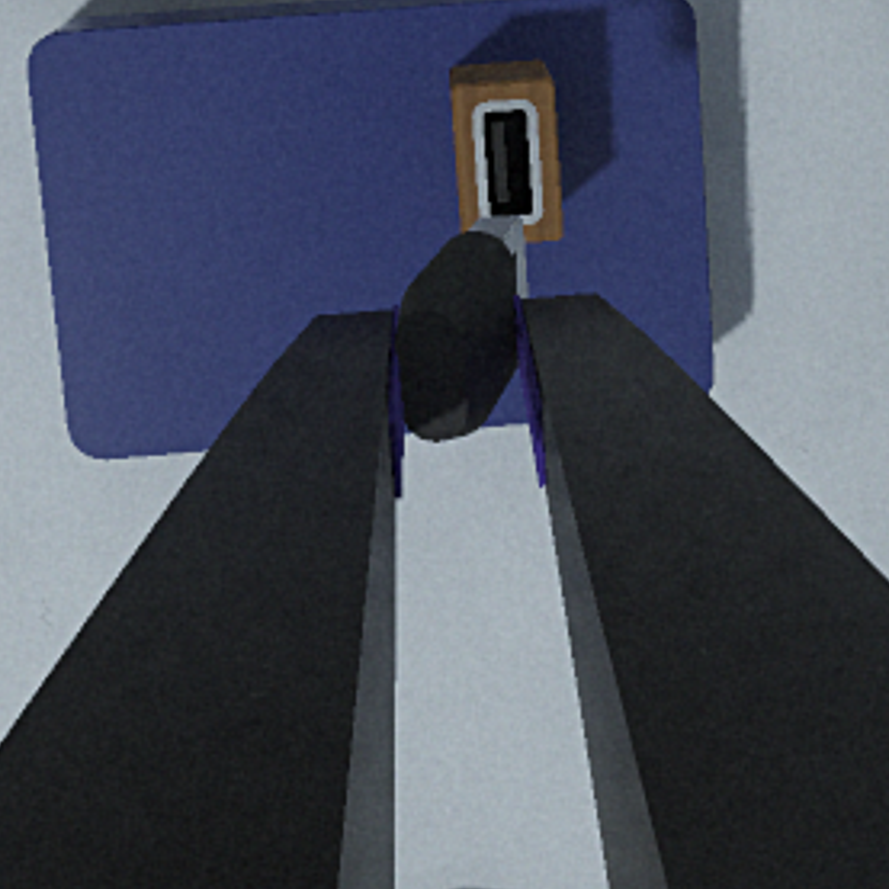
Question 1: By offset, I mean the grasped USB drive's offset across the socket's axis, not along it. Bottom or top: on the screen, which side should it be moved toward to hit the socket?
top
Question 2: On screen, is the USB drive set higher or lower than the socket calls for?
lower
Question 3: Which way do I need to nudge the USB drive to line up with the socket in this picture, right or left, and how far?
Right, 2 mm
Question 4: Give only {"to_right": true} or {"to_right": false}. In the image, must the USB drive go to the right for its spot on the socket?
{"to_right": true}
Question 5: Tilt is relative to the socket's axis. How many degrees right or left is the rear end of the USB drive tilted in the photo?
14° left.
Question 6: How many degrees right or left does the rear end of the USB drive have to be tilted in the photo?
14° right.
